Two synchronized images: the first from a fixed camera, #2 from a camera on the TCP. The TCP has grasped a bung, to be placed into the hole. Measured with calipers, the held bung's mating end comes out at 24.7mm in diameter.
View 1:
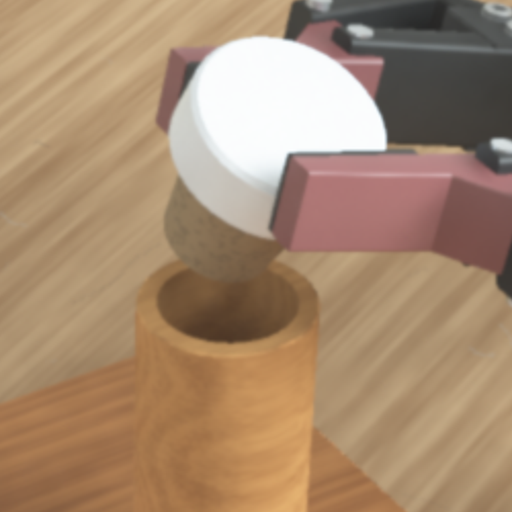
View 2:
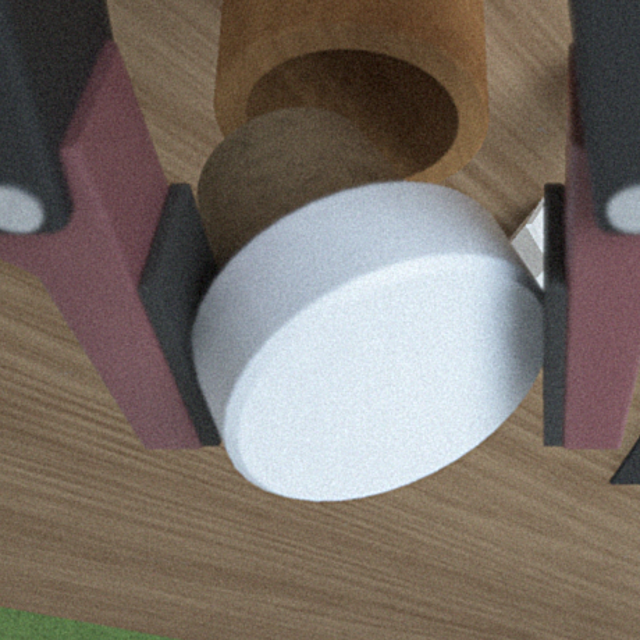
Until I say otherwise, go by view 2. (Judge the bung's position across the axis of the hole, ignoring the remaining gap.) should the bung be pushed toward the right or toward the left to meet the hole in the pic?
toward the right
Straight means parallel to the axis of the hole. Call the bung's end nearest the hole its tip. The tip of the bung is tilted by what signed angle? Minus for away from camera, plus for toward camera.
-15.2°
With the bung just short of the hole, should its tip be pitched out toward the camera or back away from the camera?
Out toward the camera
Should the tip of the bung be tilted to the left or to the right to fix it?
The tip should be tilted to the right.
